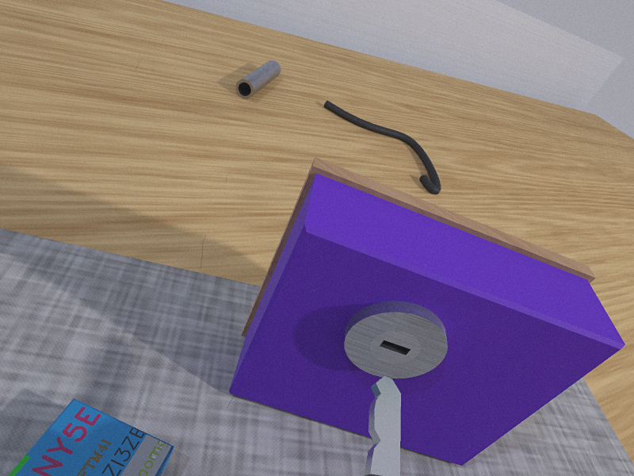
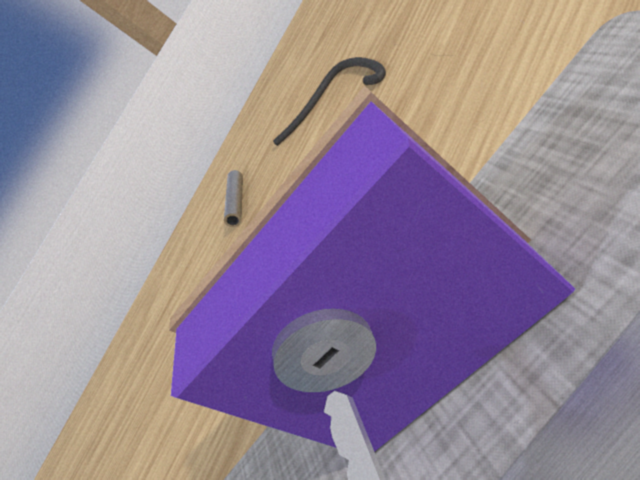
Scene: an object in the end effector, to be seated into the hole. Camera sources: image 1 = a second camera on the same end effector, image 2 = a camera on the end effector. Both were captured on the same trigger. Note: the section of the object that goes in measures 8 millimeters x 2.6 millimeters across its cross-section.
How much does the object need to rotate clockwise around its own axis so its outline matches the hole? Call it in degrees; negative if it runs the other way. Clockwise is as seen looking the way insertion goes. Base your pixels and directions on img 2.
-8
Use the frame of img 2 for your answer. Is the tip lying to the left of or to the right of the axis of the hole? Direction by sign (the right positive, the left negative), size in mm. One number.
-1
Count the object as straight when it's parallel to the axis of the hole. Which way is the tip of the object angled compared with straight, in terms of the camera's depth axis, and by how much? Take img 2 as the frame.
Toward the camera, 6°
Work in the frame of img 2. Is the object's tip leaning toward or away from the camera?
It's leaning toward the camera.
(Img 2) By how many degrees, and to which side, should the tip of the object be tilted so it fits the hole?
4° to the right
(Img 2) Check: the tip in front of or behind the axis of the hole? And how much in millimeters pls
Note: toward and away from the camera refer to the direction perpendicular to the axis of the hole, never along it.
Behind, 3 mm
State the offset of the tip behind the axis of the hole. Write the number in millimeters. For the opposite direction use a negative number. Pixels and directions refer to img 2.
3
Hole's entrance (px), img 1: (395, 347)
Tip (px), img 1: (385, 379)
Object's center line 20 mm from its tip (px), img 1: (382, 458)
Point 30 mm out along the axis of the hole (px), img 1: (399, 454)
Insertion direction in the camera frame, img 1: [0.11, -0.60, 0.80]
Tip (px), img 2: (334, 395)
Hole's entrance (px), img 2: (325, 357)
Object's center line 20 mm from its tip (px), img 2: (362, 471)
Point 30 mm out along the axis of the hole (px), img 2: (355, 463)
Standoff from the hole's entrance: 10 mm
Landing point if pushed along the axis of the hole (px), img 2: (325, 365)
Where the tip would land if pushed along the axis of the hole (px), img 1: (385, 349)
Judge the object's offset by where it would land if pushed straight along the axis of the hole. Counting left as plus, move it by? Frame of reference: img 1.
-3 mm
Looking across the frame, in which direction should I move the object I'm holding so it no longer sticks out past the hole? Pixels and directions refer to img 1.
To the right.
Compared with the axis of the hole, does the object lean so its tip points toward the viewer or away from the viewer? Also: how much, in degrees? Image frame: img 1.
Toward, 6 degrees
